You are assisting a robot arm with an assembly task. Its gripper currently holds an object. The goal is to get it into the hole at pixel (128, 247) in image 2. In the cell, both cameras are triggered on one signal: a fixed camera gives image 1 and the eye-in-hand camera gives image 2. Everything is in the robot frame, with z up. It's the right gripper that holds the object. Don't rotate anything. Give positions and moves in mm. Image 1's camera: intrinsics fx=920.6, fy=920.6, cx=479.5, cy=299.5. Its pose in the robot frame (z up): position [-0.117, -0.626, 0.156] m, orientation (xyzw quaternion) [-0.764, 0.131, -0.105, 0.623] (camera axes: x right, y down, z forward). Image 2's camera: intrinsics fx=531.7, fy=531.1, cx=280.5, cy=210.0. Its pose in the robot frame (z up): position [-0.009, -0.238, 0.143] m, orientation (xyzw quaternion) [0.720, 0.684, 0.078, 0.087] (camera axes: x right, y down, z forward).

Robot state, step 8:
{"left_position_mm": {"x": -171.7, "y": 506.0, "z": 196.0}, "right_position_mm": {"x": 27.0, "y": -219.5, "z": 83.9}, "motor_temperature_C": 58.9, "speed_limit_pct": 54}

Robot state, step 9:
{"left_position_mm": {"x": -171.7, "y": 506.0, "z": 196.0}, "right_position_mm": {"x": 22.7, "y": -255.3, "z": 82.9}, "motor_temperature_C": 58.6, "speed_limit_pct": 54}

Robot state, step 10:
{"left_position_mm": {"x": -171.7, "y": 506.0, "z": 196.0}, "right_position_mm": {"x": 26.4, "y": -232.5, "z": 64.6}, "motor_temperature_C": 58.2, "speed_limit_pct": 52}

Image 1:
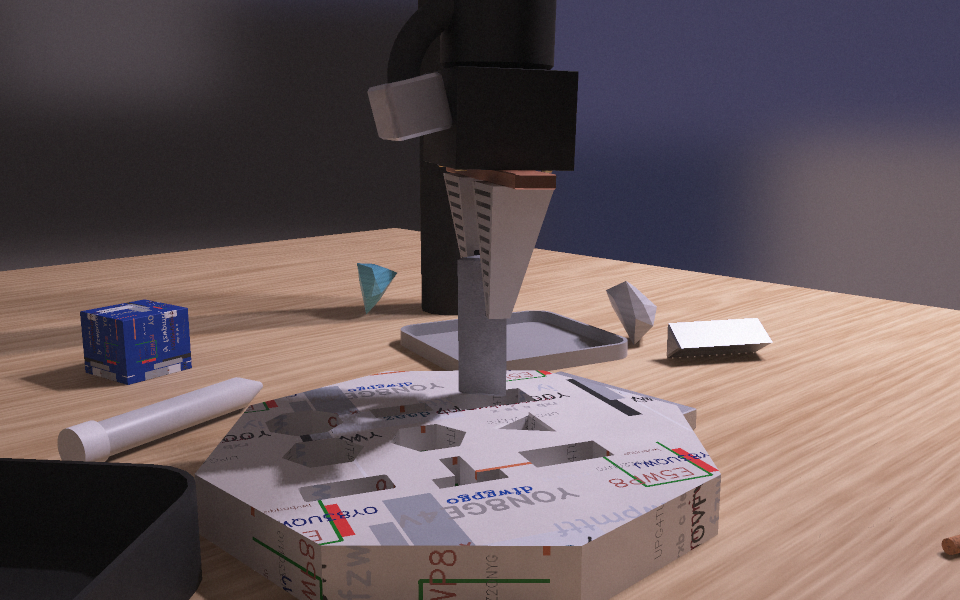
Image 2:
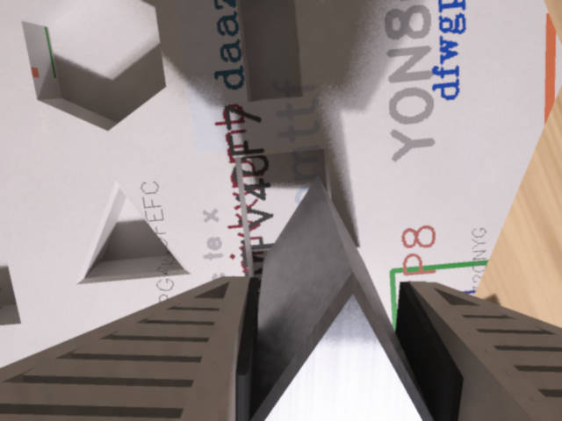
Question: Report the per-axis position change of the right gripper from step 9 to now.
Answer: {"x": 3.7, "y": 22.8, "z": -18.3}

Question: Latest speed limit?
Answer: 52%

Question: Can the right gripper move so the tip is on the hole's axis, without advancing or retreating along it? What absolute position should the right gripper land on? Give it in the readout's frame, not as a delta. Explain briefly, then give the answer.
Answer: Now at {"x": 26.4, "y": -232.5, "z": 64.6}
Move by {"x": 2.3, "y": -44.0, "z": 0.0}
x: 26.4 + 2.3 = 28.7
y: -232.5 - 44.0 = -276.5
z: 64.6 + 0.0 = 64.6
So: {"x": 28.7, "y": -276.5, "z": 64.6}
